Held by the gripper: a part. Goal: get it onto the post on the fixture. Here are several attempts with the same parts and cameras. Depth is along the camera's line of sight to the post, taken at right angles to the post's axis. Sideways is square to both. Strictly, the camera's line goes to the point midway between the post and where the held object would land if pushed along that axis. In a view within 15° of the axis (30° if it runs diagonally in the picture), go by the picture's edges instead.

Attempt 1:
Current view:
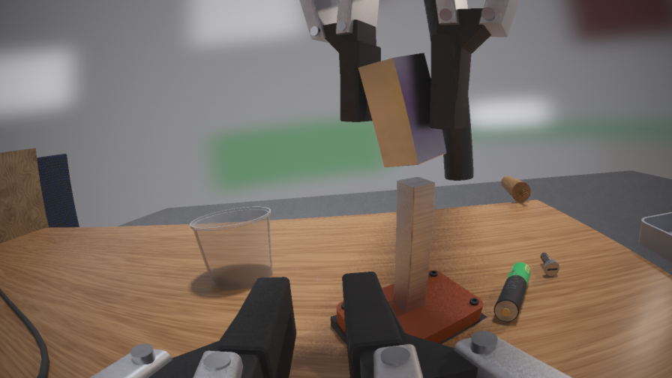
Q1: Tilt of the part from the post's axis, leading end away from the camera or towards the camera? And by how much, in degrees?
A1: away, 4°
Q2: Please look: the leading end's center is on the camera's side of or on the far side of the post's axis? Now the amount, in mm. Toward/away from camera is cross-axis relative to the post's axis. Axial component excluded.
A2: camera's side, 5.2 mm
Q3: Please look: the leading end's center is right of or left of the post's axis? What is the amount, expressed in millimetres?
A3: left, 1.3 mm

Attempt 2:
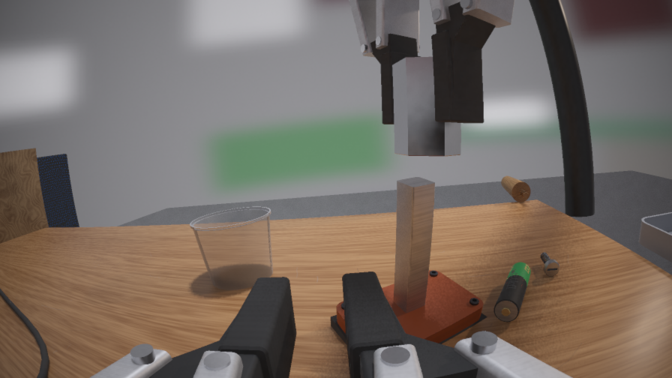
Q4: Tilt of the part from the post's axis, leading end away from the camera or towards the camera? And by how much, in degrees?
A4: towards, 7°
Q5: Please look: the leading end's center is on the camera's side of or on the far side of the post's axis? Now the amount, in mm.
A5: far side, 2.0 mm
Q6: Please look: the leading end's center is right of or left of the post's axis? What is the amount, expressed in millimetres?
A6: right, 4.9 mm

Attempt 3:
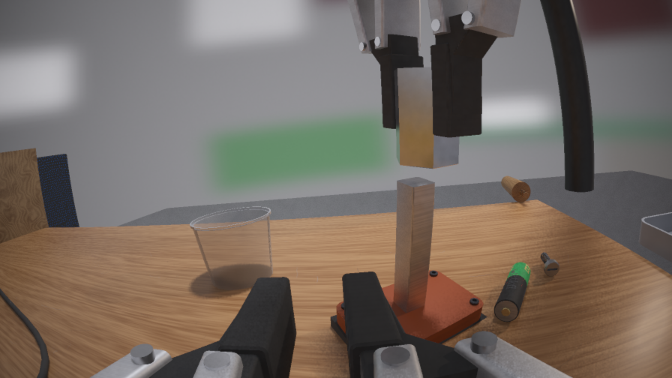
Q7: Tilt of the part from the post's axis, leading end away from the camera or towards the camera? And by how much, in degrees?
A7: away, 1°
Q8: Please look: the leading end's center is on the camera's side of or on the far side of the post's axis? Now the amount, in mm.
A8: far side, 3.2 mm
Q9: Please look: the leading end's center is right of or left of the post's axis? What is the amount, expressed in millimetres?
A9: right, 4.5 mm

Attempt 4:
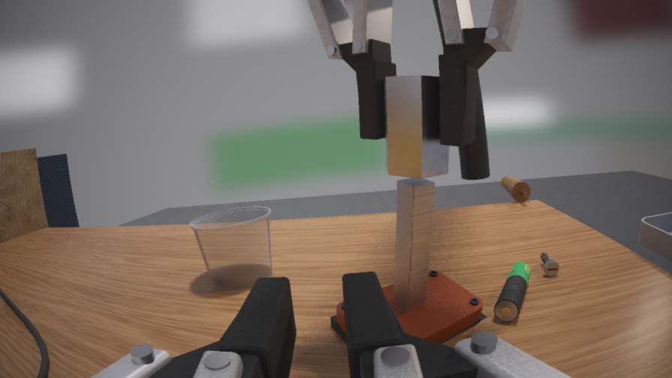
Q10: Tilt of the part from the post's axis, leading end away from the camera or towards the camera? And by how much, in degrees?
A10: 0°
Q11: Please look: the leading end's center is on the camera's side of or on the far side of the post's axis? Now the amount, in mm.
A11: camera's side, 0.1 mm
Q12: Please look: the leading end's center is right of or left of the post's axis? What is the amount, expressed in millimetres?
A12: left, 0.1 mm

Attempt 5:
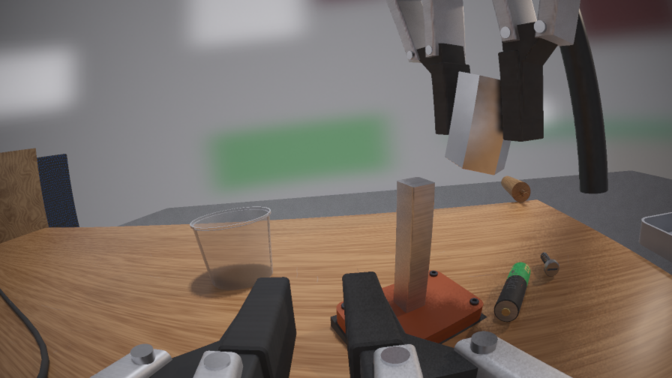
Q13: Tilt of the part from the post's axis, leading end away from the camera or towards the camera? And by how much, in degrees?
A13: away, 5°
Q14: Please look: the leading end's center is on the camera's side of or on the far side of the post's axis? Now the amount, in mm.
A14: far side, 12.4 mm
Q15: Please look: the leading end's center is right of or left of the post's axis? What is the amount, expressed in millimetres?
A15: right, 26.7 mm

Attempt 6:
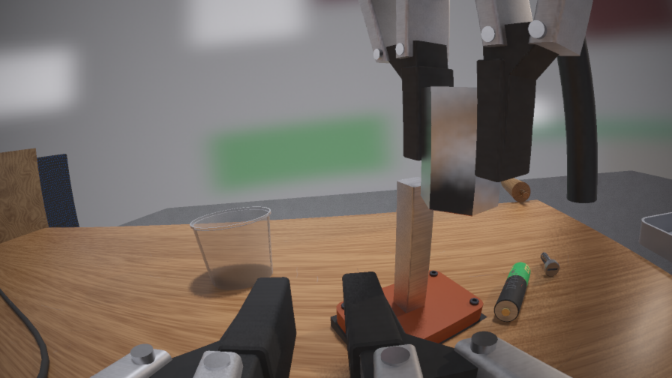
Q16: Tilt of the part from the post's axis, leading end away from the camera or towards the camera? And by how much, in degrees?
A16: 0°
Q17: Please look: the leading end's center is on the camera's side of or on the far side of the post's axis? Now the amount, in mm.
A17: camera's side, 24.2 mm
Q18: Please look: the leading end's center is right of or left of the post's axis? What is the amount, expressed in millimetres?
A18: right, 17.5 mm
